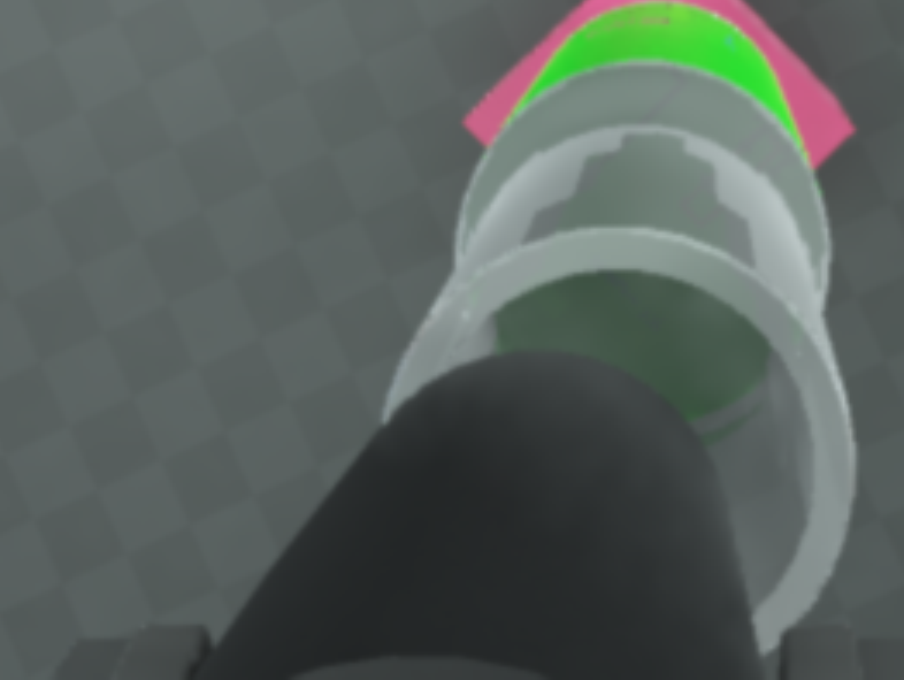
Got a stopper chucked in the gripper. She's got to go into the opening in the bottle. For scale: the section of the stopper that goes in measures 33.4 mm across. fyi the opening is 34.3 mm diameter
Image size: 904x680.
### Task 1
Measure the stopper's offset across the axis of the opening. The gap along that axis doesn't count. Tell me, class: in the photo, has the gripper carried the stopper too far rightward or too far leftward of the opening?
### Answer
It has carried it too far leftward.

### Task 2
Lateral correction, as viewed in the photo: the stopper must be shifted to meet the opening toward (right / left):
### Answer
Right

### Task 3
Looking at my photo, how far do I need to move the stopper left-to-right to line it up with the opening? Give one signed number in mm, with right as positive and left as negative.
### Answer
+5.3 mm

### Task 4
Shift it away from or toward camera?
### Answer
Toward

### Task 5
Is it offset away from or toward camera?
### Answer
Away

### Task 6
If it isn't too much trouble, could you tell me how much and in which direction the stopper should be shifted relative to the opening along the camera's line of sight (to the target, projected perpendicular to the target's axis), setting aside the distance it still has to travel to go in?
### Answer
1.2 mm toward the camera
